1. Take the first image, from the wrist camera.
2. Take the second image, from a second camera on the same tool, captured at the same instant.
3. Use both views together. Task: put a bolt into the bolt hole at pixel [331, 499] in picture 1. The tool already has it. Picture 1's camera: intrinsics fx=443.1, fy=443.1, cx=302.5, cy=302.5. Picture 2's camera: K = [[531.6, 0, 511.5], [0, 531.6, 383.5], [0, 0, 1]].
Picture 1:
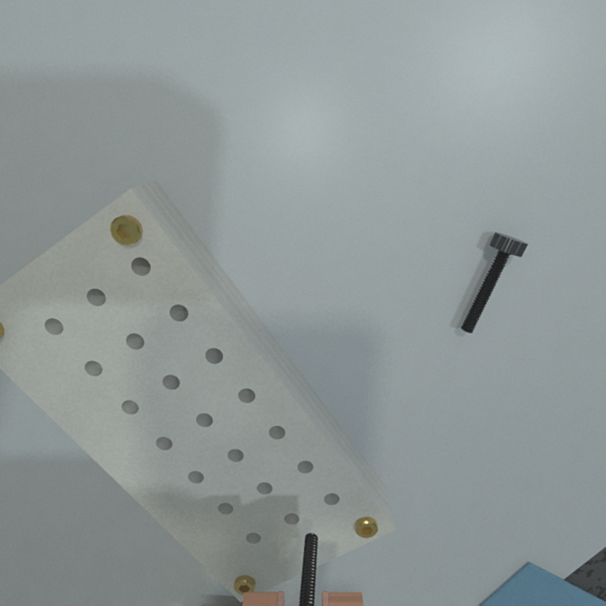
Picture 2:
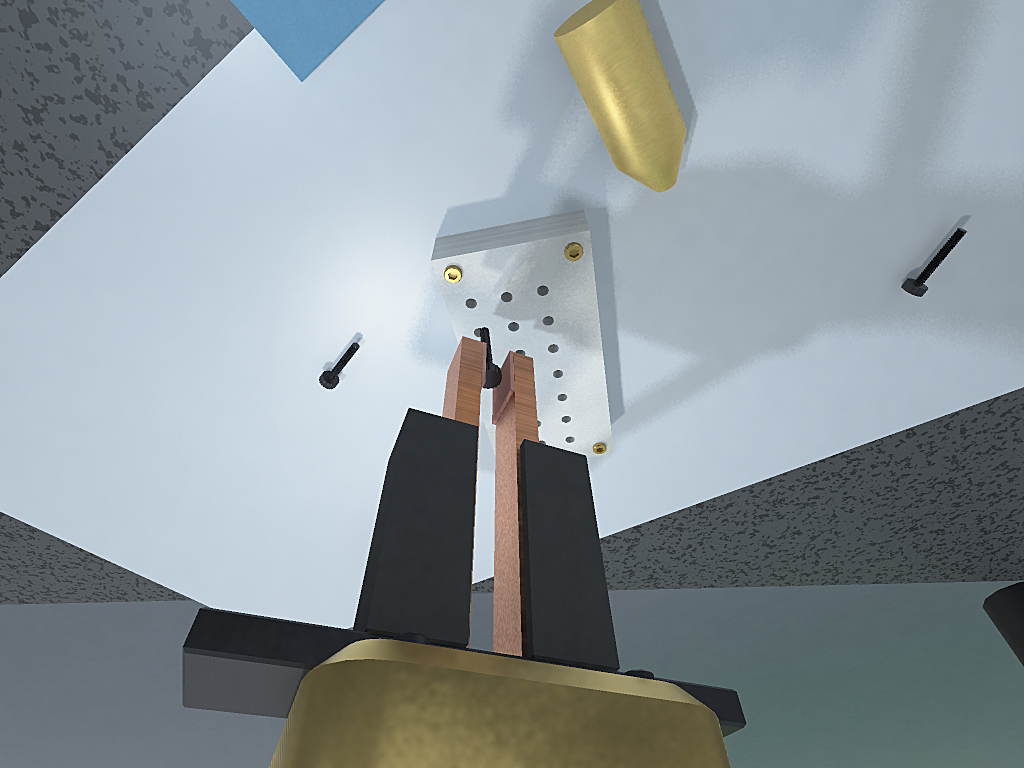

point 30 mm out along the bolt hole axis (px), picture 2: (466, 361)
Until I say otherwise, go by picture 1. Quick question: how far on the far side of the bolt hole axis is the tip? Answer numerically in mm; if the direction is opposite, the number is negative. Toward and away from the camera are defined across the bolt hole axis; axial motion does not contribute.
-1.0
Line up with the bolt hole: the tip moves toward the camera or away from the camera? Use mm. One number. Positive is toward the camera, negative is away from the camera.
-1.0
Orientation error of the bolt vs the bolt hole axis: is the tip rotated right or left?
right
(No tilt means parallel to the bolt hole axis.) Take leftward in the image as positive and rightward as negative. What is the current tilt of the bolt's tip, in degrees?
-5°
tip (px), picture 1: (311, 537)
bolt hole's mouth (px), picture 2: (471, 303)
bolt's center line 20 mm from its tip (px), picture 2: (488, 372)
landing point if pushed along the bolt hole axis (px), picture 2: (485, 310)
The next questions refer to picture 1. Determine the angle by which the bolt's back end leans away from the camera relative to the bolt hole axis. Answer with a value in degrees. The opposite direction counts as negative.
1
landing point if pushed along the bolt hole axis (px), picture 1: (310, 496)
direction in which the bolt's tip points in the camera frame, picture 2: [-0.10, -0.66, 0.75]
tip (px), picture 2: (484, 330)
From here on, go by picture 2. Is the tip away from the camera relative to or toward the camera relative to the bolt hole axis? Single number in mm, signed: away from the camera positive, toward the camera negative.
2.2
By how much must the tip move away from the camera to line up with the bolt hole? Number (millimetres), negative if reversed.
-2.2
